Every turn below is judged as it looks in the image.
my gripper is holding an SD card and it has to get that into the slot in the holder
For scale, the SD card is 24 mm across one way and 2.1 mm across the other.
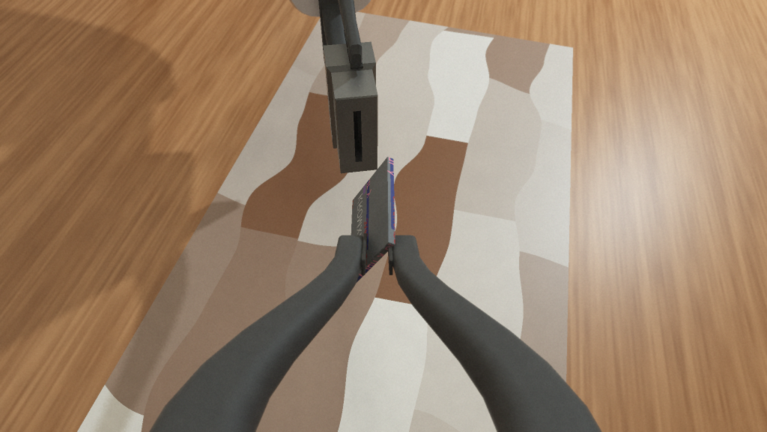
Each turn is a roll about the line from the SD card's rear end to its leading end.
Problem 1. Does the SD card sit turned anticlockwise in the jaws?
No
